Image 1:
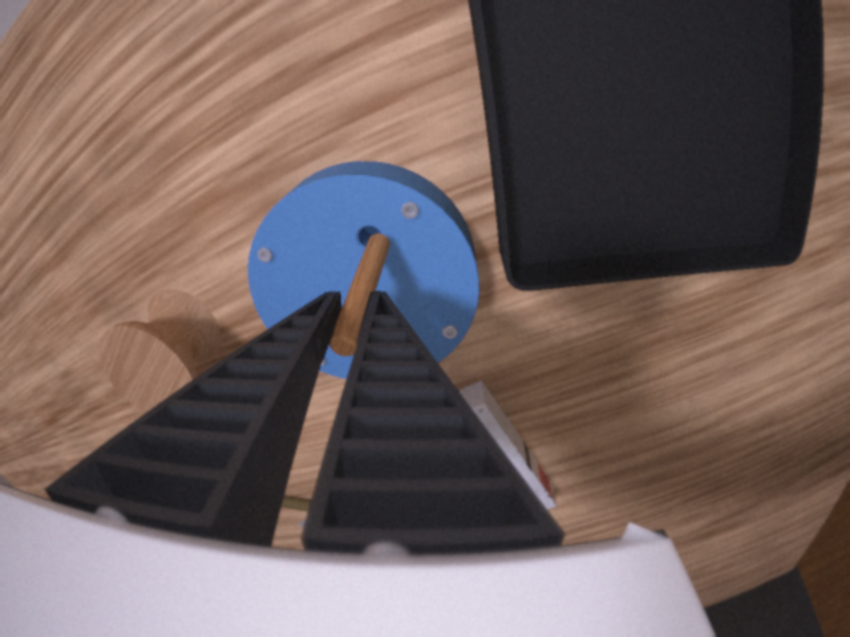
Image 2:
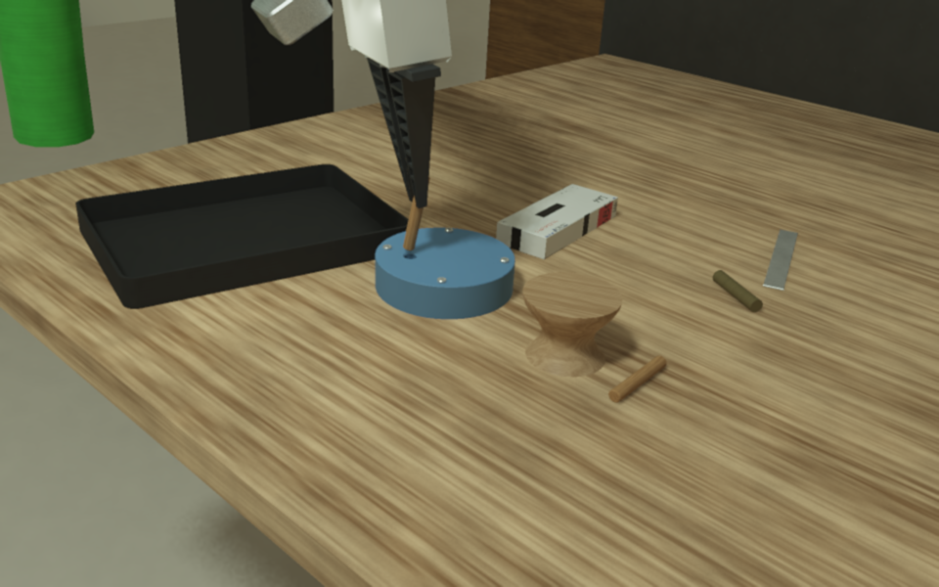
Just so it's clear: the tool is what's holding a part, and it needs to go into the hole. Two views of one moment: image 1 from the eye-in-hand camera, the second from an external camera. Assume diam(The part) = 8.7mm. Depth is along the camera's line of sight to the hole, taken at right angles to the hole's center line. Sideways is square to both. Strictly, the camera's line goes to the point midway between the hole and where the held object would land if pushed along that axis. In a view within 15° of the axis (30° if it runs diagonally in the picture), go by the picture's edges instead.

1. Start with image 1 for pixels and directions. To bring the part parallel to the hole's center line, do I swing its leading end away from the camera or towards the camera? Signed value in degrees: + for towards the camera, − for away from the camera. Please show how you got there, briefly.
If it were straight, the part would be seen about 24° from end-on
It's seen about 34° from end-on
Its tail end leans 34 - 24 = 10° away from the camera, so its leading end points towards the camera
So: -10
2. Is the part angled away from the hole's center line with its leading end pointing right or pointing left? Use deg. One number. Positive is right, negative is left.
0
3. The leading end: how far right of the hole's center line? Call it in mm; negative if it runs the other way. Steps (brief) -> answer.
Leading end at (379, 242), hole at (369, 238)
Gap along the axis ≈ 3.8 mm
Pushed straight in, it lands at (381, 238)
Its miss has a component of 10.8 px right
Scale that way ≈ 2.47 px/mm
Offset = 10.8 / 2.47 = 4.4 mm
So: +4.4
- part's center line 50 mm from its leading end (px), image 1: (349, 329)
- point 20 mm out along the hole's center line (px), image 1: (361, 259)
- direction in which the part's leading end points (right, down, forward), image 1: [0.11, -0.67, 0.73]
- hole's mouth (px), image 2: (410, 255)
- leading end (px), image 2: (408, 248)
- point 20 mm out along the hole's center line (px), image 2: (411, 230)
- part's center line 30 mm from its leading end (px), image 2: (416, 211)
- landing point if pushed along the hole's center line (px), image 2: (408, 253)
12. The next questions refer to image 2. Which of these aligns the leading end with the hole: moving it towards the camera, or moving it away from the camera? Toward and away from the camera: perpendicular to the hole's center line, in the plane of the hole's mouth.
towards
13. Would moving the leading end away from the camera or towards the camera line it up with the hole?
towards
